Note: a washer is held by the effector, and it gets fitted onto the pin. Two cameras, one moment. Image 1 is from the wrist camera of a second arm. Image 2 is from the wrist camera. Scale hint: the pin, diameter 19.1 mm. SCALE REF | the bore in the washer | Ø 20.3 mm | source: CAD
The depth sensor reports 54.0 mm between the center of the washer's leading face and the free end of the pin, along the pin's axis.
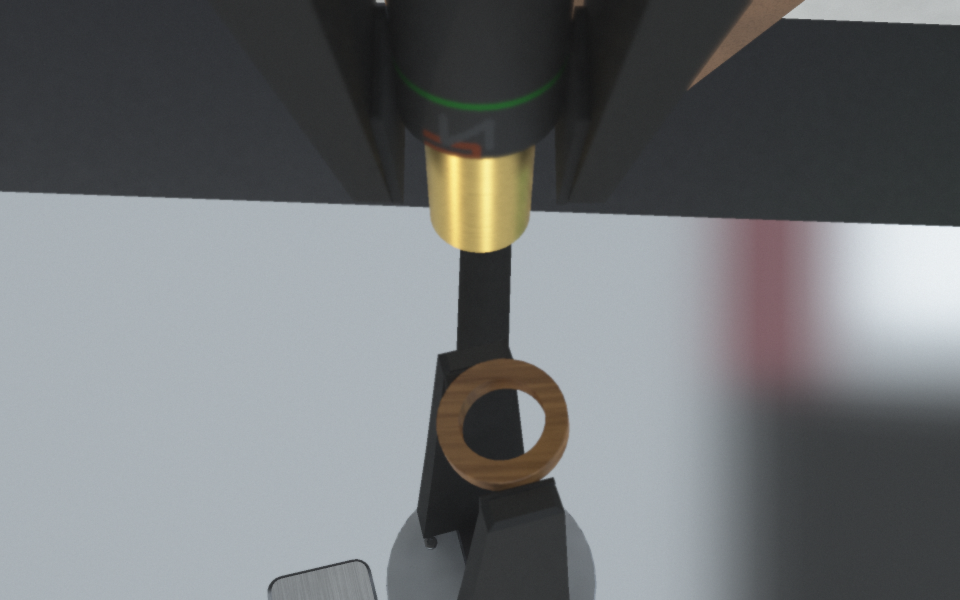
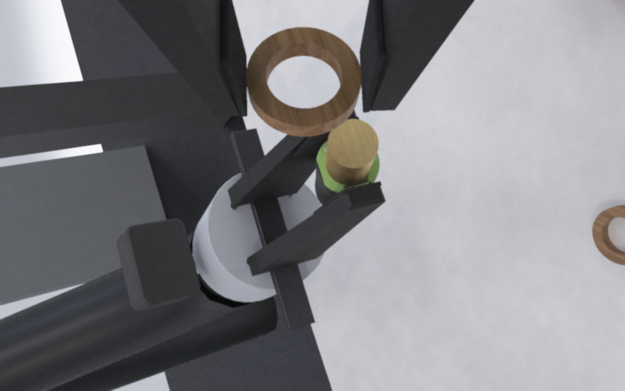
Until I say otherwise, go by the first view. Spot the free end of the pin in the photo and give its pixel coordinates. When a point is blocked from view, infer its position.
[479, 212]
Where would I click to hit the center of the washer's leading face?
[501, 418]
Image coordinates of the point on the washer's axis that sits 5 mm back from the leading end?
[503, 426]
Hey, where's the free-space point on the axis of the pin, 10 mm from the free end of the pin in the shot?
[479, 244]
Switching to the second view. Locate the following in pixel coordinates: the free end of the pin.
[353, 143]
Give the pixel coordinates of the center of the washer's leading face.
[303, 87]
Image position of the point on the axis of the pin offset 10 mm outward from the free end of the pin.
[355, 135]
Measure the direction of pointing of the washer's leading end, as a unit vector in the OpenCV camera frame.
[-0.04, 0.35, 0.93]
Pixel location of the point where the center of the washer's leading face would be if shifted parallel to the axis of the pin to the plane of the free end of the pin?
[305, 144]
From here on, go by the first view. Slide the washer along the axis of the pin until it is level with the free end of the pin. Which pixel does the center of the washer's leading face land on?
[507, 286]
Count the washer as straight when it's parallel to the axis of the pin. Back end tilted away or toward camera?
away
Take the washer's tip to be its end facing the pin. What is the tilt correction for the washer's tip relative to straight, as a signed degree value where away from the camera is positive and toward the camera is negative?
+4.6°
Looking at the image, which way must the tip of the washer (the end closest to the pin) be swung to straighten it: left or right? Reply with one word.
right
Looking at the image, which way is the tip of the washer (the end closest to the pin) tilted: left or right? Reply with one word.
left
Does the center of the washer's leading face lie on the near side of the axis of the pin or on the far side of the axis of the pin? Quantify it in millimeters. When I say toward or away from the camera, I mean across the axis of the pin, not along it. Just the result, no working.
near side, 17.0 mm
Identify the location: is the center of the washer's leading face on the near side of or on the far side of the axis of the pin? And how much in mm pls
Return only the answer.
near side, 17.0 mm
